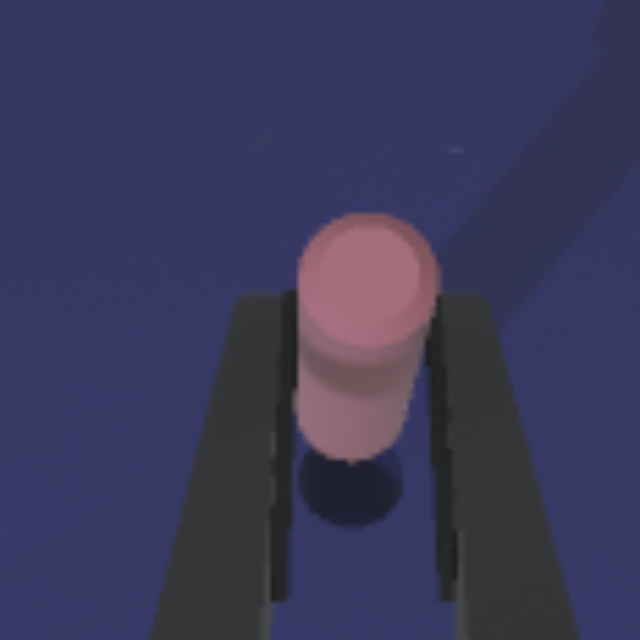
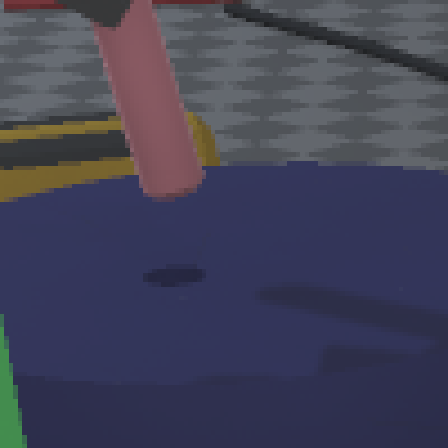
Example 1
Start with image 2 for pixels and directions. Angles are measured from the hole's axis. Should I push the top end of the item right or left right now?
Right
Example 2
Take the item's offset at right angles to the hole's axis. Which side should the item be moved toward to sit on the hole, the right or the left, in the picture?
left
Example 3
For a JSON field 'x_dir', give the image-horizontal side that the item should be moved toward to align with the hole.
left
